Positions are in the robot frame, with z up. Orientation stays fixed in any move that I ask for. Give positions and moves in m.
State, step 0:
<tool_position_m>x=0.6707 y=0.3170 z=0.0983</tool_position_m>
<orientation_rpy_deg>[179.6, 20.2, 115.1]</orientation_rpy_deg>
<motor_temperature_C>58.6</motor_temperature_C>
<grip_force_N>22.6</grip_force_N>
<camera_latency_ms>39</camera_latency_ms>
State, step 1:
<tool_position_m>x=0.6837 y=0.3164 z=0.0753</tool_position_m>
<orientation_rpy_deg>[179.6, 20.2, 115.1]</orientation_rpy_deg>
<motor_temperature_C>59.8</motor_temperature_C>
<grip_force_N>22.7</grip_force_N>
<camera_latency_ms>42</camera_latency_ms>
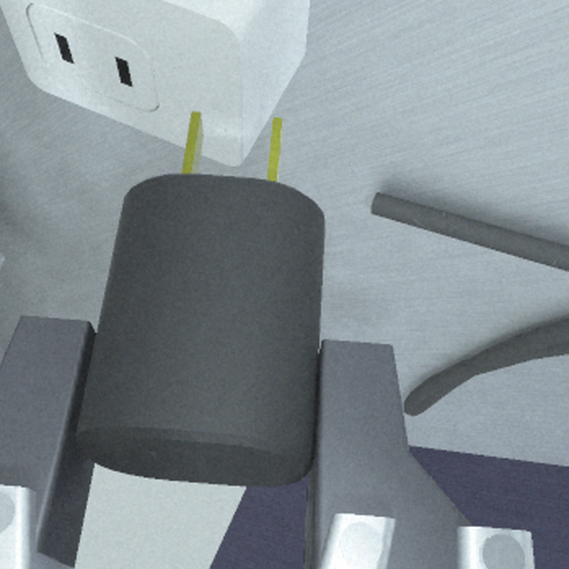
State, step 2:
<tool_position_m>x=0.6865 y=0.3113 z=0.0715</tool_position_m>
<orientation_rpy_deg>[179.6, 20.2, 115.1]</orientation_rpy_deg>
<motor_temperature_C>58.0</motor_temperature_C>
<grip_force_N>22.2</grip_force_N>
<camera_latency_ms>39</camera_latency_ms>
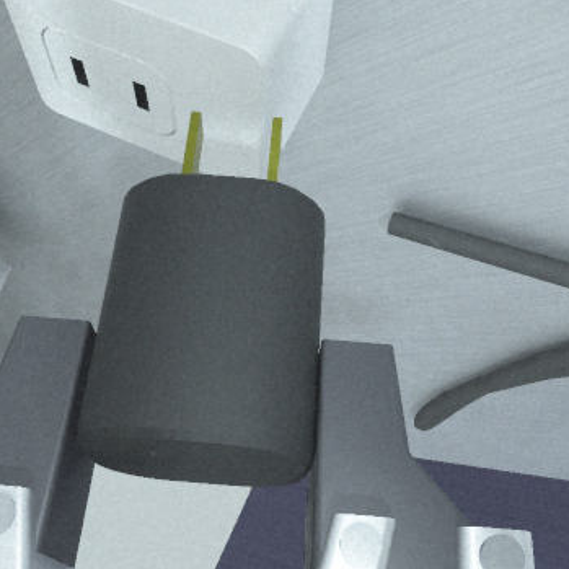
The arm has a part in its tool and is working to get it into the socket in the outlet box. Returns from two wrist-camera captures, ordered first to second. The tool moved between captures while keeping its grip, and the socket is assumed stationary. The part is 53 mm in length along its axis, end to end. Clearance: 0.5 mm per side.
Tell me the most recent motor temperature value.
58.0 C
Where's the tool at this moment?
x=0.6865 y=0.3113 z=0.0715
